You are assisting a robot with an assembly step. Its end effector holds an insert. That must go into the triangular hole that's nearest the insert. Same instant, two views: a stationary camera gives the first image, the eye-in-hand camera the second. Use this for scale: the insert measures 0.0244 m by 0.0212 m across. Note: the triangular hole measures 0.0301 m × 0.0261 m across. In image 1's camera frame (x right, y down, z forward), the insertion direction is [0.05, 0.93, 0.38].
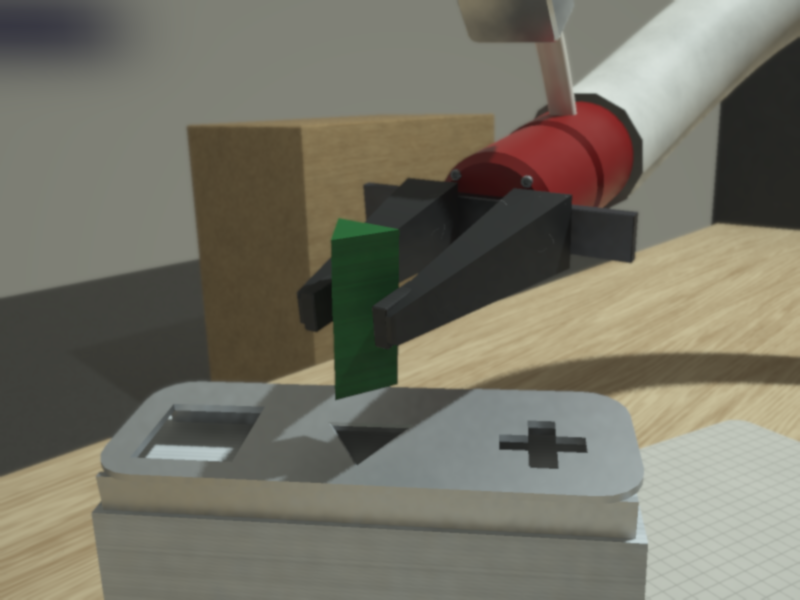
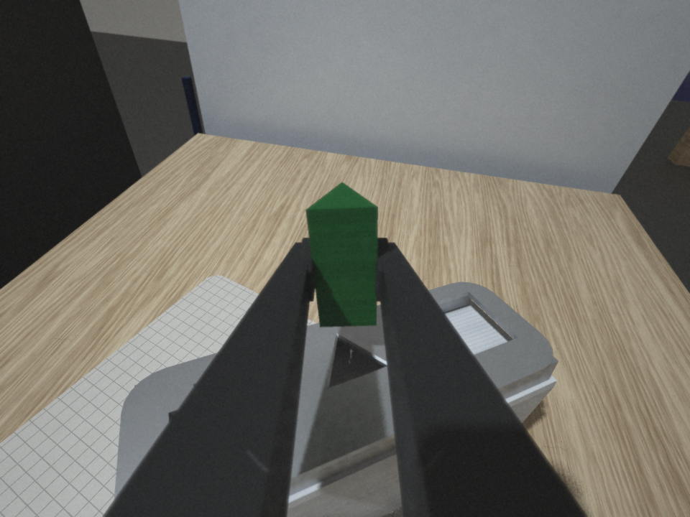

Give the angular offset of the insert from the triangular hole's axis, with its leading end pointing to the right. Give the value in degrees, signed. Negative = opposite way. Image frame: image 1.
-3

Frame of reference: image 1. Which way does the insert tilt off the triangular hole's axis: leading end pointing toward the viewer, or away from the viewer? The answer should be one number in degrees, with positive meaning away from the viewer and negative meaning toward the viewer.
1

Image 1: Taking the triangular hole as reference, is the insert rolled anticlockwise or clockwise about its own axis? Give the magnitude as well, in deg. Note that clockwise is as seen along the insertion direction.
clockwise, 23 degrees

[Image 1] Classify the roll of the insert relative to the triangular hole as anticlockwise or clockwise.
clockwise

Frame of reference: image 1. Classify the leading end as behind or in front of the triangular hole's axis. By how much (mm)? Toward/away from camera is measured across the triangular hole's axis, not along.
in front, 5.2 mm

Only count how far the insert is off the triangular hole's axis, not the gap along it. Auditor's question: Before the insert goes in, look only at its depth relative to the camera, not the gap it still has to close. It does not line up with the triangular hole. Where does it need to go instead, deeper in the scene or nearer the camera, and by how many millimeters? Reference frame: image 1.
Deeper in the scene, 5.2 mm

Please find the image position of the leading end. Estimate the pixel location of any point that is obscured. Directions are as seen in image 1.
(358, 383)

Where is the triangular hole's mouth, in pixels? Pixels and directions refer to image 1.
(365, 436)

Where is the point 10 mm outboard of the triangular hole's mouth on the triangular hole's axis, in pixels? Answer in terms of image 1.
(364, 413)

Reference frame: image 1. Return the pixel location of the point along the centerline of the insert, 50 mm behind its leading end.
(356, 250)

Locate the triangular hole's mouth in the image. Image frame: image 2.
(351, 360)

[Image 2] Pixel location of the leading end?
(348, 314)

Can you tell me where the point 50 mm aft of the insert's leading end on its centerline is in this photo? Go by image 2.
(342, 217)

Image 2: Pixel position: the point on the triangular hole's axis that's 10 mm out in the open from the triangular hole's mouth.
(352, 346)

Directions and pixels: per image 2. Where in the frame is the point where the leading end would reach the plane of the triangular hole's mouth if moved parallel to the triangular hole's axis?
(347, 352)

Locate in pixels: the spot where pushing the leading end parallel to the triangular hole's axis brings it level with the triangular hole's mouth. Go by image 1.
(363, 444)

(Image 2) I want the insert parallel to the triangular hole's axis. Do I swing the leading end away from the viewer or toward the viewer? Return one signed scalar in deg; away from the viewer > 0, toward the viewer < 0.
-1

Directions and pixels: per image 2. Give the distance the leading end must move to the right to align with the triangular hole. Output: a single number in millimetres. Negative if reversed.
2.2

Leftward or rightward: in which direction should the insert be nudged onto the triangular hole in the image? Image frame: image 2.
Rightward

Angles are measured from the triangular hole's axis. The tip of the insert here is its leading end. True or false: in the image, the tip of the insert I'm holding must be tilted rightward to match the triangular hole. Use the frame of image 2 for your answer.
False

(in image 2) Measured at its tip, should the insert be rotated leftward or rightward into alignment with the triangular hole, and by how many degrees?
Leftward, 3°
